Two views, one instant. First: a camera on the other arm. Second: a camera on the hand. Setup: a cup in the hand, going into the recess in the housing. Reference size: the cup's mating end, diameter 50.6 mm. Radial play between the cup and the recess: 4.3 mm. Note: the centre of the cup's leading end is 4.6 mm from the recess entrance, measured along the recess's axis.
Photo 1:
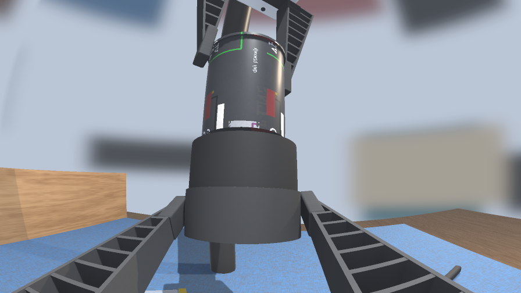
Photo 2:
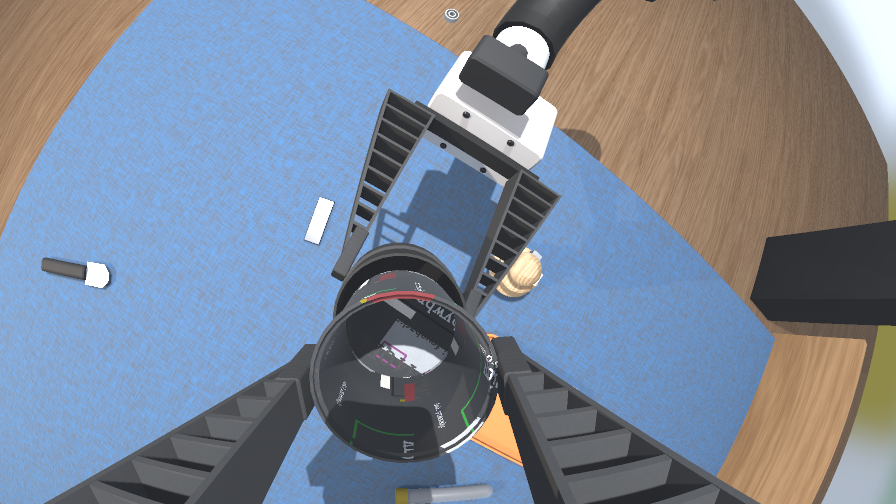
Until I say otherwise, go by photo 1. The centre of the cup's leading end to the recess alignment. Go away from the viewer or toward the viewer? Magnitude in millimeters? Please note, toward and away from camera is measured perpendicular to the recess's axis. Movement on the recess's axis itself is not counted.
Toward, 1 mm
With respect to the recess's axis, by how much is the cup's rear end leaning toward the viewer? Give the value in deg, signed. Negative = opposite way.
0
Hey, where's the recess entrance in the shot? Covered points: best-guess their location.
[244, 148]
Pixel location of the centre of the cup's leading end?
[243, 142]
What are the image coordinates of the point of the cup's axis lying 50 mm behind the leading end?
[245, 73]
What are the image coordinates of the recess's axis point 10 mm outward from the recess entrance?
[244, 133]
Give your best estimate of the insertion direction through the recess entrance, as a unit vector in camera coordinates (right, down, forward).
[0.00, 0.96, -0.29]
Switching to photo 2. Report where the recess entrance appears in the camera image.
[400, 320]
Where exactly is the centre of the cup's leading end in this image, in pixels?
[400, 326]
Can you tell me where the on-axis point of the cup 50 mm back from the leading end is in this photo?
[403, 368]
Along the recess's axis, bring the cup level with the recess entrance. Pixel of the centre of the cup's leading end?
[400, 323]
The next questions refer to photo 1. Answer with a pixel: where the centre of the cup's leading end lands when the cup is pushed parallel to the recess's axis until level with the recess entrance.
[243, 149]
